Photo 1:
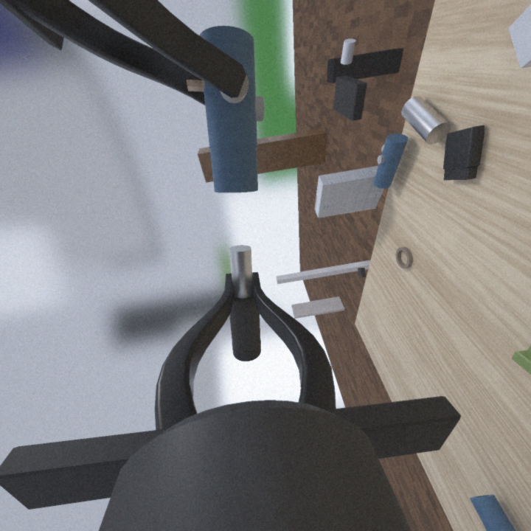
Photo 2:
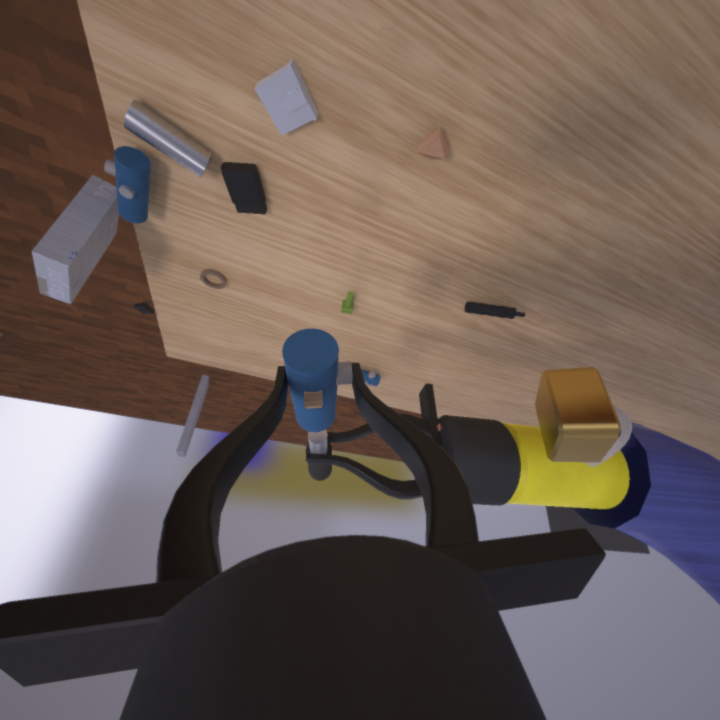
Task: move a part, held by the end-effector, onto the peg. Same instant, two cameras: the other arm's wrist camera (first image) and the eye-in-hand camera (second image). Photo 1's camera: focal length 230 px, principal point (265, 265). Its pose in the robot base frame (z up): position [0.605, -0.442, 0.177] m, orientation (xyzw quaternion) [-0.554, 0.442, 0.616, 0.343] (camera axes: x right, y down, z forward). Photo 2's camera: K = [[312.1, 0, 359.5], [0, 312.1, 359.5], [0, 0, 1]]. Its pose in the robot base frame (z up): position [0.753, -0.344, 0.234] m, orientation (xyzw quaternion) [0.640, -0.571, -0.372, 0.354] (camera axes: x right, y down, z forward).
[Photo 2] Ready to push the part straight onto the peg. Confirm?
Yes. It's lined up and straight, so guide it straight on.
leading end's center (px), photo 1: (236, 191)
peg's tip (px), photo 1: (240, 248)
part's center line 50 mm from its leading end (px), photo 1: (227, 55)
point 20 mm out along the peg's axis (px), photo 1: (237, 208)
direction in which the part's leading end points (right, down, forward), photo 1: [0.02, 0.93, 0.38]
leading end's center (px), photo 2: (315, 413)
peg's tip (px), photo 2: (317, 434)
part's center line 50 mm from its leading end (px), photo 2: (311, 356)
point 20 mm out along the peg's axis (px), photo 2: (316, 420)
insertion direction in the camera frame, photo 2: [-0.08, 0.58, 0.81]
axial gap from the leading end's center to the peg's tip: 28.0 mm
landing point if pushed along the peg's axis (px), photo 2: (317, 434)
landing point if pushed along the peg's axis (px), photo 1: (240, 248)
